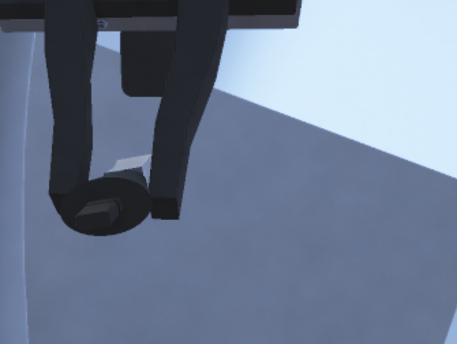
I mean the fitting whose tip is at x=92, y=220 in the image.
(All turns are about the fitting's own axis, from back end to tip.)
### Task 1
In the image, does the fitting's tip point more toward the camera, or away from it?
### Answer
toward
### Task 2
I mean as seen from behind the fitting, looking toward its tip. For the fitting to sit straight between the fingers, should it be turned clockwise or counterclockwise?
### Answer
counterclockwise
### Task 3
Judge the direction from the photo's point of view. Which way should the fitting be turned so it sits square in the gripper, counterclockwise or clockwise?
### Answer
clockwise
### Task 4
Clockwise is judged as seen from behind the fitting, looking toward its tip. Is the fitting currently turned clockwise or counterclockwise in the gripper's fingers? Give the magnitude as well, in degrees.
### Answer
11.9° clockwise
